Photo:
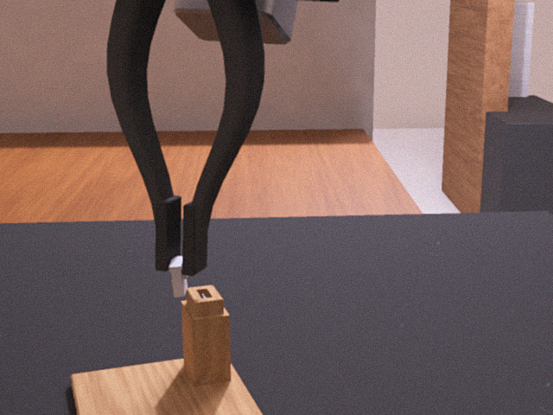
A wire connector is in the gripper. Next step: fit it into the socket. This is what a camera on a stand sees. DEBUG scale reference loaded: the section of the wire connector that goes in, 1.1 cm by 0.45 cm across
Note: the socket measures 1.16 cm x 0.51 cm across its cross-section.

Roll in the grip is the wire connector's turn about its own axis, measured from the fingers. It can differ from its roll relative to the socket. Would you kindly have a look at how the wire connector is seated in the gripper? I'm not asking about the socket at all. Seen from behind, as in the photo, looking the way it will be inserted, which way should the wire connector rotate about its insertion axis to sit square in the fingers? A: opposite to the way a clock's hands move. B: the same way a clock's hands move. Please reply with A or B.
B

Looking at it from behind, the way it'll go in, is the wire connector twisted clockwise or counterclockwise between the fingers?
counterclockwise

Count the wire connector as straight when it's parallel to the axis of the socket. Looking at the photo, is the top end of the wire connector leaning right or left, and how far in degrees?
Left, 4.9°

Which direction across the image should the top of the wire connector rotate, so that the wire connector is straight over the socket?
Right

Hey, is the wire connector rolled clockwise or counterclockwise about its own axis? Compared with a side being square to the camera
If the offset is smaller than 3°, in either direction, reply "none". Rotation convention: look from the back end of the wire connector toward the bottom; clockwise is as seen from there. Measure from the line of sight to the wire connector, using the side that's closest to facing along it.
Clockwise

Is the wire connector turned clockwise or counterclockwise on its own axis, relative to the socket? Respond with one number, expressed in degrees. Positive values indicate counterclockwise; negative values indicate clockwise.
-19.4

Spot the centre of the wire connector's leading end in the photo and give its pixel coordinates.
(181, 292)

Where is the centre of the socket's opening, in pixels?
(204, 293)

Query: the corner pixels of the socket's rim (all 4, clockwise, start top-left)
(195, 289), (207, 288), (213, 297), (201, 298)

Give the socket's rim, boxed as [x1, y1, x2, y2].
[195, 288, 213, 298]

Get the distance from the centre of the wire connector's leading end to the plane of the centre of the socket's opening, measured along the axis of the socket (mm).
1 mm

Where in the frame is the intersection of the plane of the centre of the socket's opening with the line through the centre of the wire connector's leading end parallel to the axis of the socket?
(181, 293)
